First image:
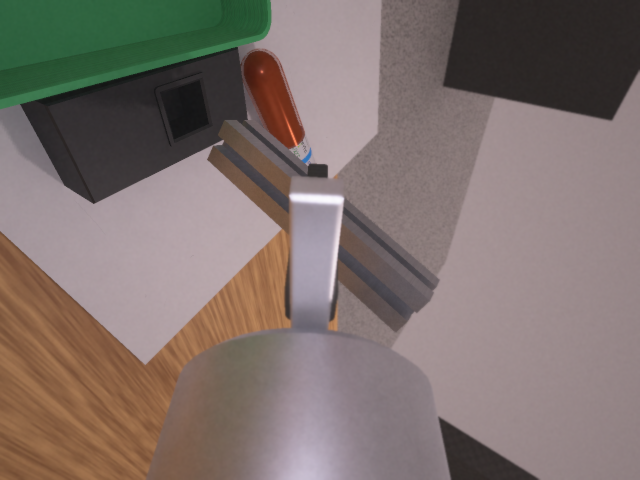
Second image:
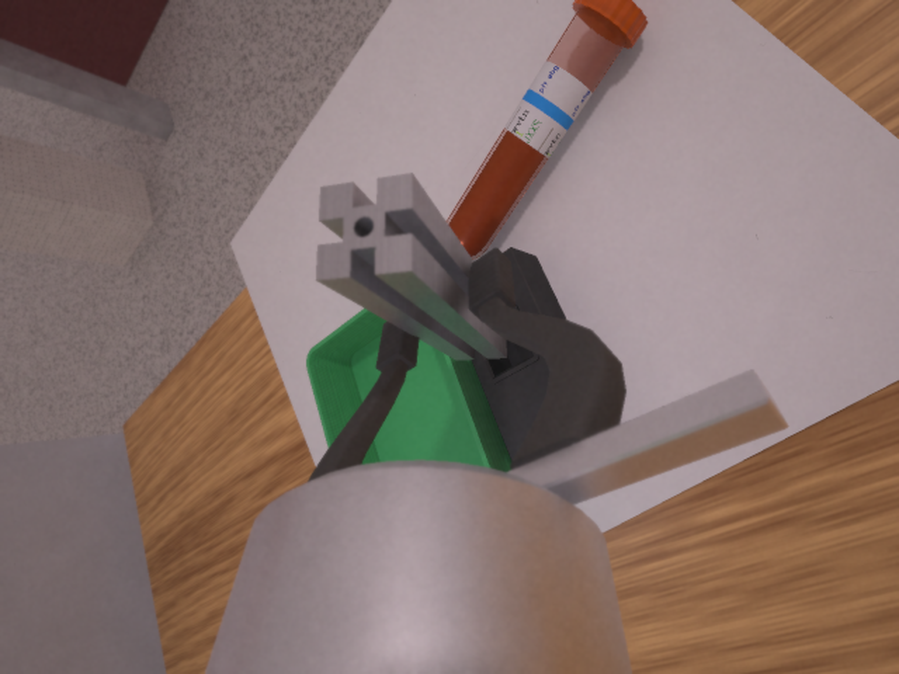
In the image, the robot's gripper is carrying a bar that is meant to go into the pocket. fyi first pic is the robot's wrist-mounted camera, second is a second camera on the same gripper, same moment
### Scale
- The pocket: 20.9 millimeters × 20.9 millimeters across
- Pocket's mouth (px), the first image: [188, 110]
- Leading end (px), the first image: [231, 139]
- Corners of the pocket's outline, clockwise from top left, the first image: [162, 93], [201, 80], [210, 124], [175, 140]
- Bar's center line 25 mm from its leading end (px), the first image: [271, 174]
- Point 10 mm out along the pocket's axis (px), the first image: [203, 115]
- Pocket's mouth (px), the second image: [502, 344]
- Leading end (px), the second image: [480, 334]
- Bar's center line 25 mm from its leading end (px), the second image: [465, 319]
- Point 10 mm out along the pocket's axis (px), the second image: [490, 343]
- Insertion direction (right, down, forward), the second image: [0.61, 0.04, 0.79]
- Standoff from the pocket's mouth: 26.1 mm
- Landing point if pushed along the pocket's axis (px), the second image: [514, 336]
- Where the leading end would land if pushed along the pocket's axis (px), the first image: [192, 124]

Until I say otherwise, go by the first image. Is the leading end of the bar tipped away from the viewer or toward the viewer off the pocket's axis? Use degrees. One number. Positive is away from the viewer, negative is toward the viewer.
-12

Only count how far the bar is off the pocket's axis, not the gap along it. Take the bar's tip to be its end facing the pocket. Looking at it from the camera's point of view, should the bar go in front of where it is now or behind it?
front

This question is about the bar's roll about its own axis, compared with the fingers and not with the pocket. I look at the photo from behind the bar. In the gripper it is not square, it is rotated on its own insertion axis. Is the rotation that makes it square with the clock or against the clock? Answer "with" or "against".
against

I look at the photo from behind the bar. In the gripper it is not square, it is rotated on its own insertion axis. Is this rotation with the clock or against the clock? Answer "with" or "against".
with

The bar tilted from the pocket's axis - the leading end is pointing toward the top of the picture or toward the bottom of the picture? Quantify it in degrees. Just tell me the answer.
Up, 20°

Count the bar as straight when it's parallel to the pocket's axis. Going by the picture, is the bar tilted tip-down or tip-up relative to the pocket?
tip-up

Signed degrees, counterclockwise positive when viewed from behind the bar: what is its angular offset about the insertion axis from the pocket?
-22

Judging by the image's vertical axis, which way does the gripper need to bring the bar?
Up

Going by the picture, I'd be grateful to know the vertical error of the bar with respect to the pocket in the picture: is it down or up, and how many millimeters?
Down, 5.7 mm
